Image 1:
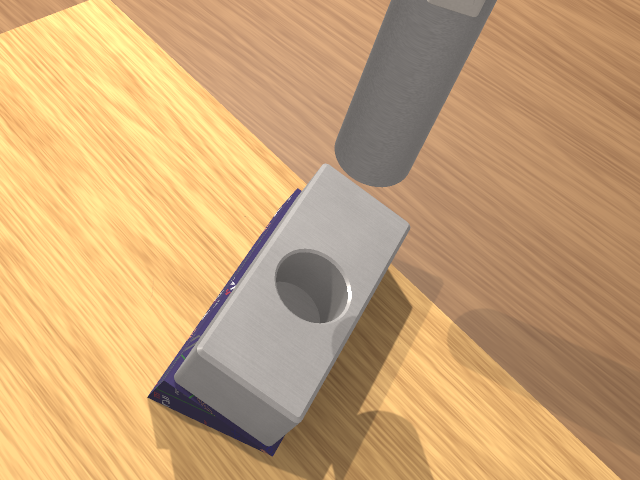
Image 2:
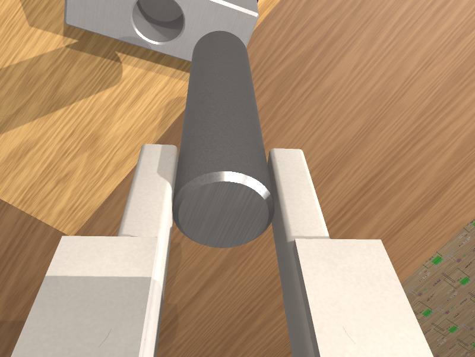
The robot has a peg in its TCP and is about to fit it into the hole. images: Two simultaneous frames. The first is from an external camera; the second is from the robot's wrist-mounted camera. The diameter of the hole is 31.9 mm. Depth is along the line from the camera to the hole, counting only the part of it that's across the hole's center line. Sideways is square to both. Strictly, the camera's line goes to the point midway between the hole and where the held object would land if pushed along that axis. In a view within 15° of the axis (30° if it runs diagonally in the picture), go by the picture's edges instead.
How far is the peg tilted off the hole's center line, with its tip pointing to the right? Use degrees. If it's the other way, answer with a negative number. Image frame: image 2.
+1.3
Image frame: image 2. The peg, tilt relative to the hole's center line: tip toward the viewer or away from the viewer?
Away
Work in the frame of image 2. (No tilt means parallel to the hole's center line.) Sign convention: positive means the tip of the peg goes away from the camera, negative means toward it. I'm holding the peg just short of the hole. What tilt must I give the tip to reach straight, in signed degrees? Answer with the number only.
-11.2
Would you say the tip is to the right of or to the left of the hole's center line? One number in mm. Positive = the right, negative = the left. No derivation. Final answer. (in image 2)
+38.5
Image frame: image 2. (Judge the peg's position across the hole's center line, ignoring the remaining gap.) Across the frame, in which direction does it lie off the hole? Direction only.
right
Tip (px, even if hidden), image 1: (371, 157)
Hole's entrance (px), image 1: (313, 286)
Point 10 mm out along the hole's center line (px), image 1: (323, 275)
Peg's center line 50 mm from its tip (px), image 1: (410, 72)
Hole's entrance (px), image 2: (158, 20)
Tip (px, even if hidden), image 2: (220, 57)
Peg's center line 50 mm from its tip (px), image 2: (221, 97)
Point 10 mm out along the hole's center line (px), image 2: (156, 28)
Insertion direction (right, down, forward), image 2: [-0.04, -0.75, 0.66]
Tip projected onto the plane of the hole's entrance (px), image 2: (220, 21)
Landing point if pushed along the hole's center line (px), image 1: (327, 209)
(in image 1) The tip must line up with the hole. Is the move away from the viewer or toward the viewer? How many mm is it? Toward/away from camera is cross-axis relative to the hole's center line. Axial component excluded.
Toward, 35.2 mm
